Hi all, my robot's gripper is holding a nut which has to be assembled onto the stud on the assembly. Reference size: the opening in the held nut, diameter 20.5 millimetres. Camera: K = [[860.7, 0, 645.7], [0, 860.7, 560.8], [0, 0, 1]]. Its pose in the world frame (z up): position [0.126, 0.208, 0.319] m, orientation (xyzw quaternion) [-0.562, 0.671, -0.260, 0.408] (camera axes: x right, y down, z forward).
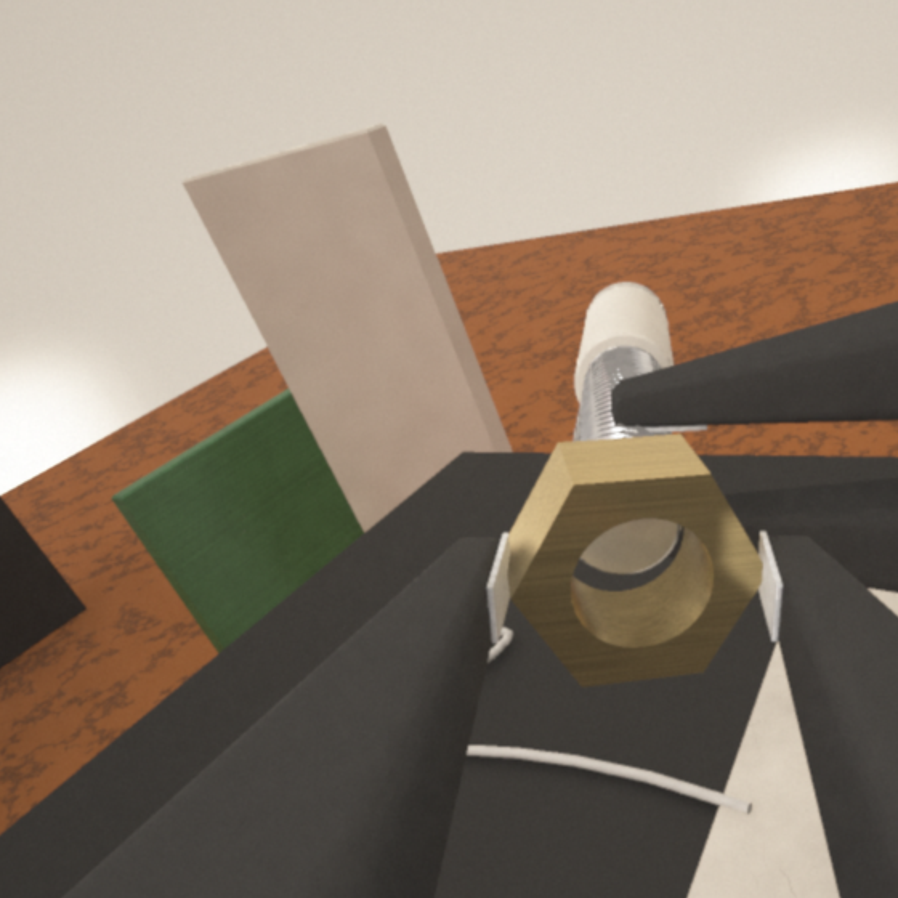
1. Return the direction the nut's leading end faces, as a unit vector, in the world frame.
[0.98, 0.19, -0.05]
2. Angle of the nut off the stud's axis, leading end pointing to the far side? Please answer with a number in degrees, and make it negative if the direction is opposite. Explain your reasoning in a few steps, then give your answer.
Leading end at (621, 534)
10 mm back along its center line: (633, 563)
If it were straight, that would be at (620, 564)
The difference has a component of 1.3 px to the near side
At about 5.97 px/mm, that's 1.3 / 5.97 = 0.2 mm
Its back end leans asin(0.2 / 10) = 1° that way, so its leading end points to the far side
So: +1
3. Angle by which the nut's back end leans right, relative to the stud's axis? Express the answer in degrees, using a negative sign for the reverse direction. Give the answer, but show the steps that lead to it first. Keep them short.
Leading end at (621, 534)
10 mm back along its center line: (633, 563)
If it were straight, that would be at (620, 564)
The difference has a component of 13.1 px right
At about 6.78 px/mm, that's 13.1 / 6.78 = 1.9 mm
Its back end leans asin(1.9 / 10) = 11° that way, so its leading end points left
So: +11
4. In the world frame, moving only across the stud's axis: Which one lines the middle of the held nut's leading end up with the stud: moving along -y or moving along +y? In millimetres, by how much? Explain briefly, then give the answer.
Move right ≈ 0.0 mm, along [-0.02, -0.96, -0.29]
Move to the far side ≈ -0.1 mm, along [-0.08, 0.29, -0.95]
y: 0.0 × -0.96 + -0.1 × 0.29 = 0.0 mm
So: 0.0 mm
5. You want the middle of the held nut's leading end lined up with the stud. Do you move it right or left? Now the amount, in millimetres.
0.0 mm
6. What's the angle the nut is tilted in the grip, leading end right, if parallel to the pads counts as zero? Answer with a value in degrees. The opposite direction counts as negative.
-11
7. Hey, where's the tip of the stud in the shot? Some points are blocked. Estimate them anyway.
(621, 524)
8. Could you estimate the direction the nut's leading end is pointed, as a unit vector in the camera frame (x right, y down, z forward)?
[-0.21, -0.45, 0.87]
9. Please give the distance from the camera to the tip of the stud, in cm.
13.9 cm
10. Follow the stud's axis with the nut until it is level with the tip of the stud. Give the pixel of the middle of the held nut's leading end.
(621, 524)
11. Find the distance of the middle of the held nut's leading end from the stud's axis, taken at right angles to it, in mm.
0.1
